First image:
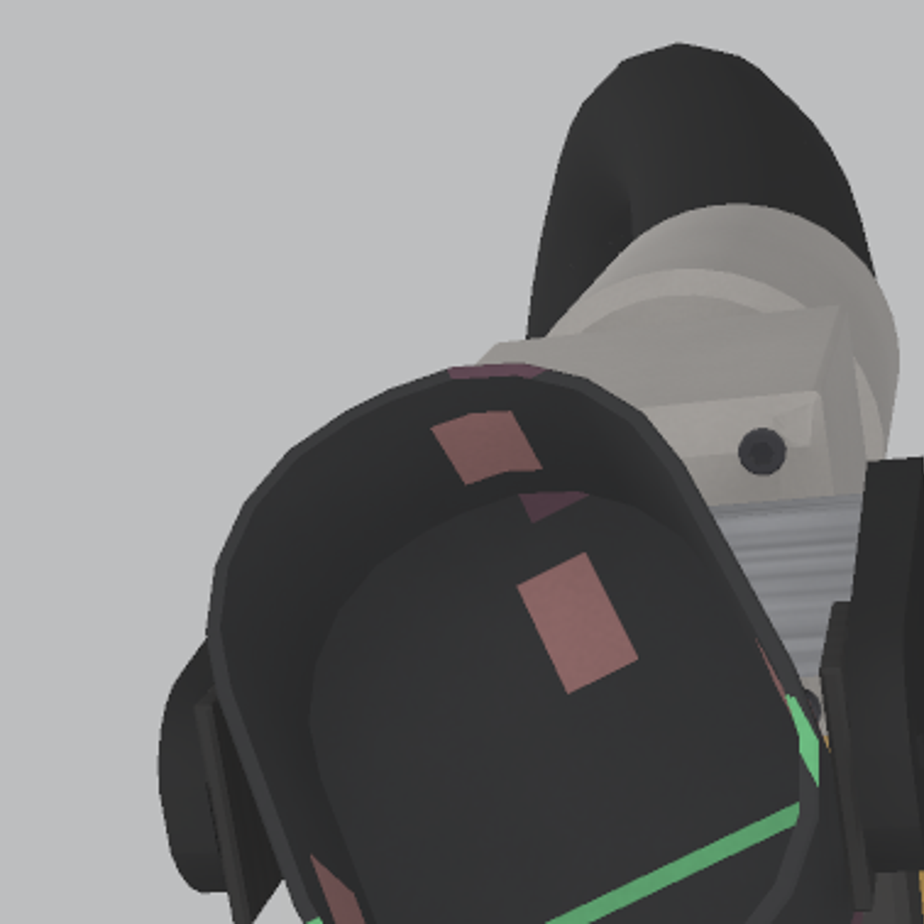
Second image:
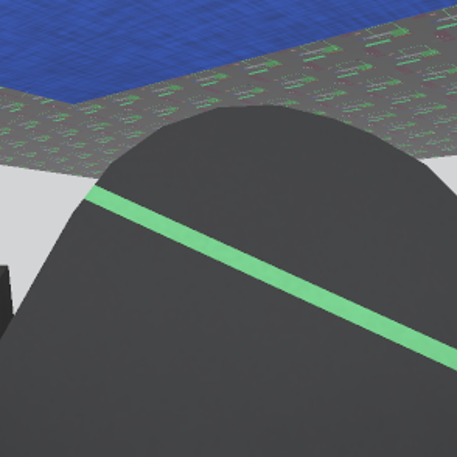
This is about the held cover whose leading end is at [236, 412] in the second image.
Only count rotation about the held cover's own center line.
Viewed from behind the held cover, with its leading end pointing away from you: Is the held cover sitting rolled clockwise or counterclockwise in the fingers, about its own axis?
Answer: clockwise

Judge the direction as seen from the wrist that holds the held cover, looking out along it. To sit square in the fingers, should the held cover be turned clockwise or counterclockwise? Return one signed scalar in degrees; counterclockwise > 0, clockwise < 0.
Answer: 24

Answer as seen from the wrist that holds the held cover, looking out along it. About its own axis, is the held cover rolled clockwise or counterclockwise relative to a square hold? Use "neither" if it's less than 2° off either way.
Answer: clockwise

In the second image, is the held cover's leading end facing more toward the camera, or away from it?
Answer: away
